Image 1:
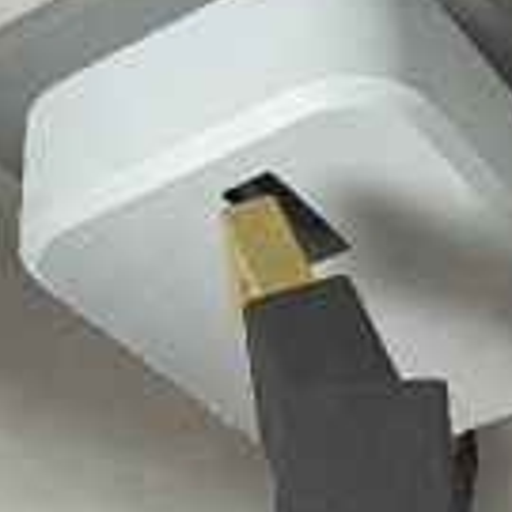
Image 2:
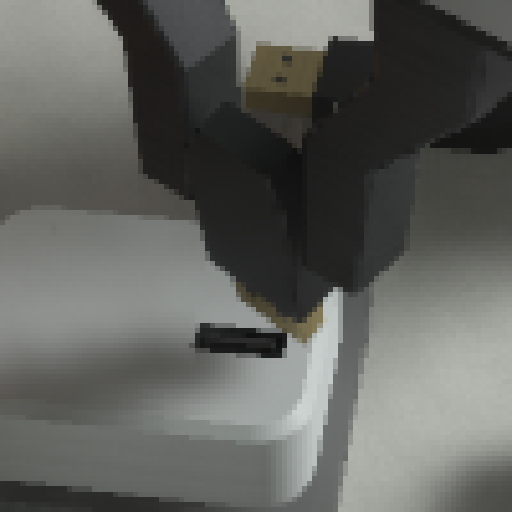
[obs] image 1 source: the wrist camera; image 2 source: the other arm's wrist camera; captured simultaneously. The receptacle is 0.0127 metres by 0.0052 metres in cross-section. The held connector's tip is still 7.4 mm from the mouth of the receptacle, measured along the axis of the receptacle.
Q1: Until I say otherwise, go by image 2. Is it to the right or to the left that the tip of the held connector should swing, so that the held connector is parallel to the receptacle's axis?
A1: left
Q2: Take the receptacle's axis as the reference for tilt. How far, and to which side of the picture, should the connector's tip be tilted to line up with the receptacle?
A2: 5° to the left
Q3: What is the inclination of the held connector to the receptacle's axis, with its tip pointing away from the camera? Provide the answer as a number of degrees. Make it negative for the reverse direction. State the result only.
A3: 18
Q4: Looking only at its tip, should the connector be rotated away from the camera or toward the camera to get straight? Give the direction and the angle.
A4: Toward the camera, 18°
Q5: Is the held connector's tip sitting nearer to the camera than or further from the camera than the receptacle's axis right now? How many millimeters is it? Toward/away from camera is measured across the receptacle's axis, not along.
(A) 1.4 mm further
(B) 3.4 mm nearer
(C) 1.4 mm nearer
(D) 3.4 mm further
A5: C
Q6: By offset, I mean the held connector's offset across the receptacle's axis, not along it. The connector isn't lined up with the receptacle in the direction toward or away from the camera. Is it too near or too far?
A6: Too near
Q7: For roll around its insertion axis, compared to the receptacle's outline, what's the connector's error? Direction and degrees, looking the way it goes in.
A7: Clockwise 31°
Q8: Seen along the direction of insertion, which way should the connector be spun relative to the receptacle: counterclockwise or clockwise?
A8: It should be spun counterclockwise.
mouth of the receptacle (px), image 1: [287, 221]
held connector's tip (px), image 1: [253, 255]
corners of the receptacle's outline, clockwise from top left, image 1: [218, 193], [270, 169], [353, 247], [303, 269]
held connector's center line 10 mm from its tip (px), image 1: [292, 340]
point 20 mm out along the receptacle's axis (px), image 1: [297, 420]
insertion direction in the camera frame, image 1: [-0.06, -0.84, 0.53]
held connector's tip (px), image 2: [280, 309]
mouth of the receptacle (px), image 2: [240, 340]
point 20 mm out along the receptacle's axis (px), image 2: [236, 238]
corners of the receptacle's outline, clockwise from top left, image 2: [198, 322], [288, 332], [282, 359], [191, 350]
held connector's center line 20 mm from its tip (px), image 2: [267, 243]
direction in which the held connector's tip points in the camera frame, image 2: [0.05, 0.48, 0.87]
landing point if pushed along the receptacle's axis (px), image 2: [281, 346]
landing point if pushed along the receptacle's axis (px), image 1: [251, 184]
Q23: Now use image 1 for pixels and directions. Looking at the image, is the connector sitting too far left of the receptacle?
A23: Yes
